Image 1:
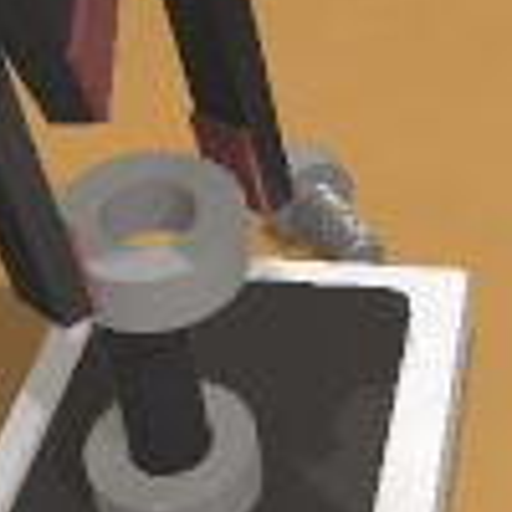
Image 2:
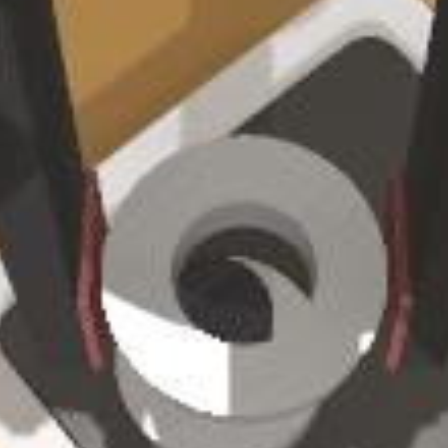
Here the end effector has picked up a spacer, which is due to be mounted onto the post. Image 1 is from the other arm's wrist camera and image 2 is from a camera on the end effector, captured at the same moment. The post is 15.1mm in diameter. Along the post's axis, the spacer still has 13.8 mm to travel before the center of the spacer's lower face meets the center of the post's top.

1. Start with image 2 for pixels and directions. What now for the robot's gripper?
Swing the spacer's upper end 4° toward the top of the picture, pivoting on its leading end. Move the spacer 0.41 cm to the left and 0.09 cm toward the top of the picture. Then guide it straight on.
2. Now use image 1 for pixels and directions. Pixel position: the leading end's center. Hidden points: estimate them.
x=155, y=264
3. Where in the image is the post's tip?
x=145, y=332
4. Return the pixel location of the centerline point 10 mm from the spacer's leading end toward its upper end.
x=149, y=219
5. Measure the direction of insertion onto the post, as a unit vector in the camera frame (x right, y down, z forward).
[0.05, 0.79, 0.61]
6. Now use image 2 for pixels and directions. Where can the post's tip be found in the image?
x=214, y=312
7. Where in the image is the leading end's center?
x=244, y=292
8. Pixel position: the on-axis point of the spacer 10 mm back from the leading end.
x=244, y=275
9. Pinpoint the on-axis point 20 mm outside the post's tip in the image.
x=207, y=270
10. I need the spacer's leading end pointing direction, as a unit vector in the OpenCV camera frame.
[0.00, 0.10, 1.00]
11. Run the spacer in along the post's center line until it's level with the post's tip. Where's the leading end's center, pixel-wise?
x=246, y=319
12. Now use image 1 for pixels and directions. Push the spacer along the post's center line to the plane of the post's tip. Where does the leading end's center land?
x=168, y=323
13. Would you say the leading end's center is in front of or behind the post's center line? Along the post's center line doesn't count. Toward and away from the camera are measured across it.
Behind
